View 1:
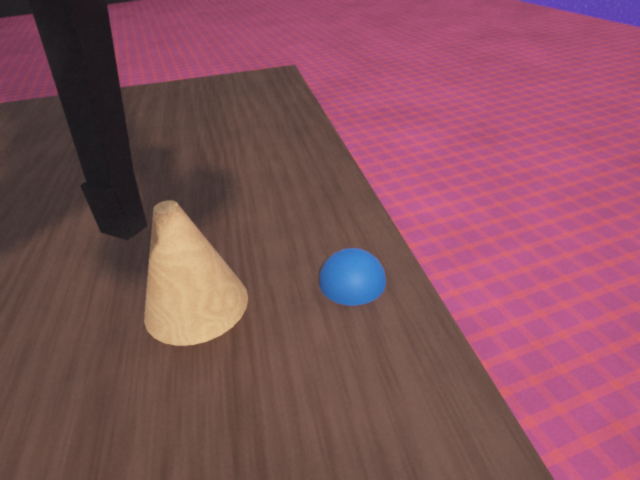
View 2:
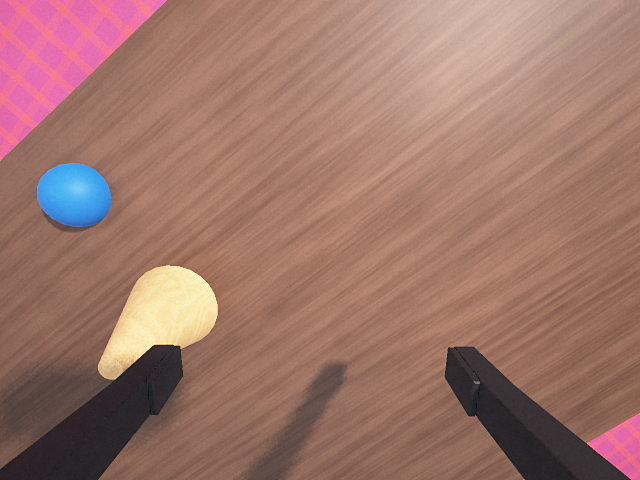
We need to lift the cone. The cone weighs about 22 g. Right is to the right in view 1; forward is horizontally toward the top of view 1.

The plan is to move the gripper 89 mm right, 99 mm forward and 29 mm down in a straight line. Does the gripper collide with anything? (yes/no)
no
